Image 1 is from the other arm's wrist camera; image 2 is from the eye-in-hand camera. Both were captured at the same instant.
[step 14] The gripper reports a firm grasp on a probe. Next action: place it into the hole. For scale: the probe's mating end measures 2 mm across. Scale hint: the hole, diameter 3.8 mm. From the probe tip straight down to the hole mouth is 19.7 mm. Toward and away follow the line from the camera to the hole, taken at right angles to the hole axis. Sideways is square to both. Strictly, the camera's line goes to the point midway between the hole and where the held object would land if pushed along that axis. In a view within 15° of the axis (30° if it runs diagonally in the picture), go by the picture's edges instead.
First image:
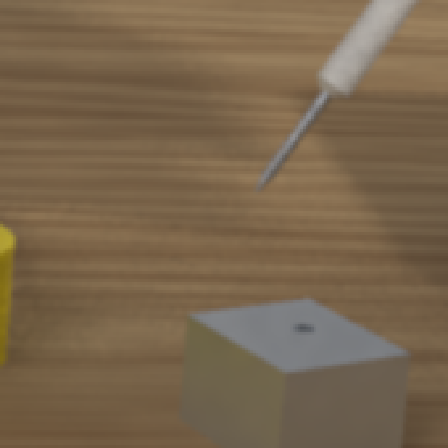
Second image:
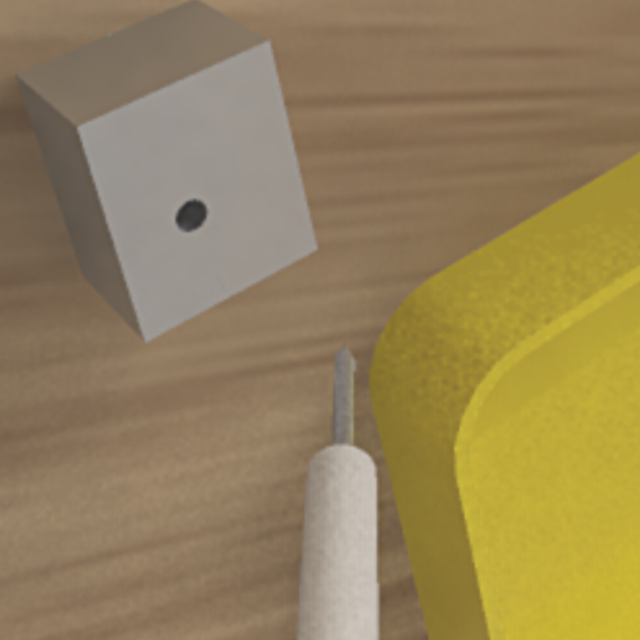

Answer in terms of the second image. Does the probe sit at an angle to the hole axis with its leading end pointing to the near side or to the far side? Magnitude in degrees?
far side, 24°

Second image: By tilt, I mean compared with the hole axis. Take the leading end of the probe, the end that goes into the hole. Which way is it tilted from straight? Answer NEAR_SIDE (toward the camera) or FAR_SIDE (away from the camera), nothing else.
FAR_SIDE

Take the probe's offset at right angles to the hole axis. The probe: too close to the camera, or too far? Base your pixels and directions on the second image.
Too far

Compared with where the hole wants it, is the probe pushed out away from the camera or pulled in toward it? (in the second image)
Pushed out

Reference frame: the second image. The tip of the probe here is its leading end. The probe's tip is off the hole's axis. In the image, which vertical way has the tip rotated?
Up

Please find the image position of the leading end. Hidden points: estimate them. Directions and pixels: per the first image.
(255, 192)

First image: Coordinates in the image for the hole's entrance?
(304, 328)

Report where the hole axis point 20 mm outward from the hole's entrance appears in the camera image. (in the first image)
(316, 203)

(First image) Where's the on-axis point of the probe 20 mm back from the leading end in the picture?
(331, 87)

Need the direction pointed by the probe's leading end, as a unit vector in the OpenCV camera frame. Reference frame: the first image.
[-0.59, 0.80, -0.10]

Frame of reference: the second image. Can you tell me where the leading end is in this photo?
(344, 345)

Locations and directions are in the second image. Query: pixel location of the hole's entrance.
(191, 215)

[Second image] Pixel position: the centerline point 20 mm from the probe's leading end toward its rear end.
(341, 471)

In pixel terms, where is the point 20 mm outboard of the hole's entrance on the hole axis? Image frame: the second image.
(286, 296)

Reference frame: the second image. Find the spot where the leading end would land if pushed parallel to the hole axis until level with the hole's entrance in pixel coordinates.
(249, 264)

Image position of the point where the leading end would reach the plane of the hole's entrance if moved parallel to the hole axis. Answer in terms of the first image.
(244, 313)
